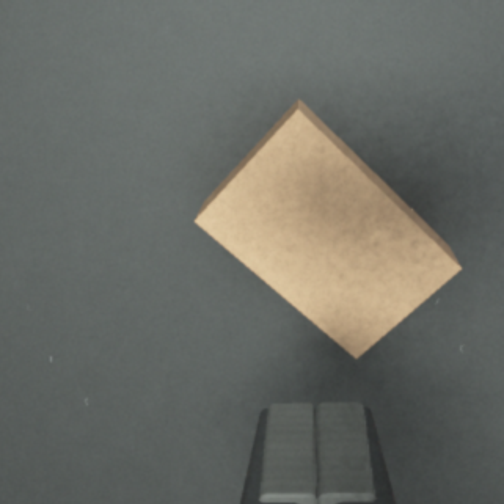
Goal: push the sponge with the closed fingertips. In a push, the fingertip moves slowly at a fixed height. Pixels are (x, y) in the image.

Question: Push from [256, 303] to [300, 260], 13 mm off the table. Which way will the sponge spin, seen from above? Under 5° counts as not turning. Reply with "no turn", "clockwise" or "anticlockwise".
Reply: no turn
